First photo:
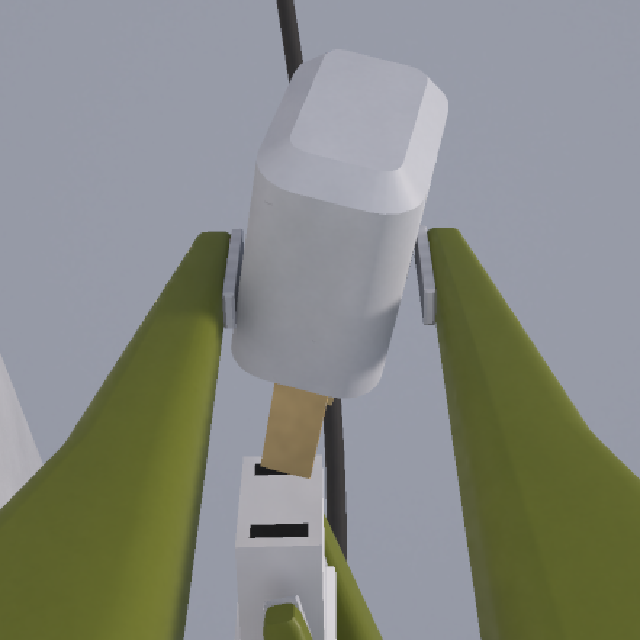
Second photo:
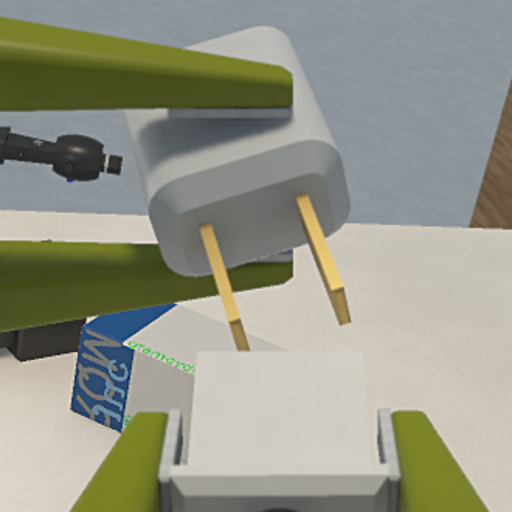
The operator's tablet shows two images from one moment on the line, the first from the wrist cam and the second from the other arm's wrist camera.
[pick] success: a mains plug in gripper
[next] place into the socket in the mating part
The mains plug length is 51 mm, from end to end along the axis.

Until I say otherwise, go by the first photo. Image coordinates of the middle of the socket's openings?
(280, 498)

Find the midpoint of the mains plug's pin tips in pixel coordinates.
(298, 432)

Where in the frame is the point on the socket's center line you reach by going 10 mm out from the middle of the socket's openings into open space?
(278, 434)

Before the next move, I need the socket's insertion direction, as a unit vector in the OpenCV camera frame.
[0.00, 0.90, 0.44]

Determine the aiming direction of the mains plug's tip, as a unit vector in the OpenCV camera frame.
[-0.17, 0.76, 0.63]

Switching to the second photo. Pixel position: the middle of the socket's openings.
(280, 388)

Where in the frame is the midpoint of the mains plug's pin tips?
(291, 324)

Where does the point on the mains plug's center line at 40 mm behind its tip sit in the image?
(222, 126)

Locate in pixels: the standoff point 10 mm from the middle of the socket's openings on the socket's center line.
(280, 337)

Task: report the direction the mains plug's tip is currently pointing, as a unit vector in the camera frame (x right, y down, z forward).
[0.25, 0.71, -0.66]

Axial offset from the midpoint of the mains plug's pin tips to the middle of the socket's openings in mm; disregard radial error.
9.3 mm

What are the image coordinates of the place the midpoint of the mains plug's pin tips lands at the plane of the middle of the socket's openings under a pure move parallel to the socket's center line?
(292, 371)

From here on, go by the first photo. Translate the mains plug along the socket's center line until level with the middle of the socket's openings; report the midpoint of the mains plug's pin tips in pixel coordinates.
(300, 491)

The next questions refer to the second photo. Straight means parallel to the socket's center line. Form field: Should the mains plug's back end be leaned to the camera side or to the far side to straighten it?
The back end should be leaned 9.5° to the far side.

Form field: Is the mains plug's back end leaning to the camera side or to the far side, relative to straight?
The back end leans 9.5° to the camera side.

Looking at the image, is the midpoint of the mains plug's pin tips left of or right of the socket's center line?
Right

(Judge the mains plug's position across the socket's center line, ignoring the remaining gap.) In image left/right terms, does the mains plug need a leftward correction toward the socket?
Yes

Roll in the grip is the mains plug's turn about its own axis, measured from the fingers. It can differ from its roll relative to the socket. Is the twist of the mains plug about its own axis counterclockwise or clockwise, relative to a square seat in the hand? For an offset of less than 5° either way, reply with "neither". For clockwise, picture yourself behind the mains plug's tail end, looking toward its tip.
Clockwise

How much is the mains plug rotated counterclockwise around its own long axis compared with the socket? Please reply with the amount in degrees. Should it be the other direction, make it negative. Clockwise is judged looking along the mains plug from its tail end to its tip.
-11.7

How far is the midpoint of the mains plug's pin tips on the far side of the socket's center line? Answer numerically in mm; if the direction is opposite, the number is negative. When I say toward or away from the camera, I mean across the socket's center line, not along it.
-2.5

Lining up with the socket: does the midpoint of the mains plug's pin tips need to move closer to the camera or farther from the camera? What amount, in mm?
Farther, 2.5 mm

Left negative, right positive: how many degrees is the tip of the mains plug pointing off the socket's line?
13.6°

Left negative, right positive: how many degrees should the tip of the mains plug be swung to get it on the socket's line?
-13.6°
